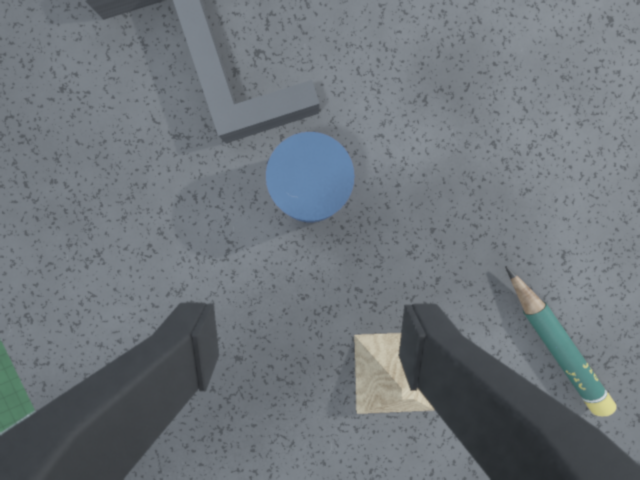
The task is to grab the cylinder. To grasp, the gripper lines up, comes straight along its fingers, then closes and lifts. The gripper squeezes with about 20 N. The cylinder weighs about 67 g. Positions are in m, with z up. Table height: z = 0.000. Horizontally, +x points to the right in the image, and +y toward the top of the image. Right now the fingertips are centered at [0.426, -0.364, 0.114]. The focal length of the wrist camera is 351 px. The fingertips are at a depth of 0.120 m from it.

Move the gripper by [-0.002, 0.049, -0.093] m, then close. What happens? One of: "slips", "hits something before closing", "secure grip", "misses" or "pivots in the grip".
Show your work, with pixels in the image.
Open fingertips: [254, 205] and [358, 206]
Their height above the table: 0.021 m
Way in: clear.
The fingers overlap it by 0.022 m from their tips.
Width at the pads: 0.046 m
Once gripped, the pads press on it about 15° from head-on.
Weight: about 67 g
Center of mass: [310, 181]
The pads can hold that.
Answer: secure grip
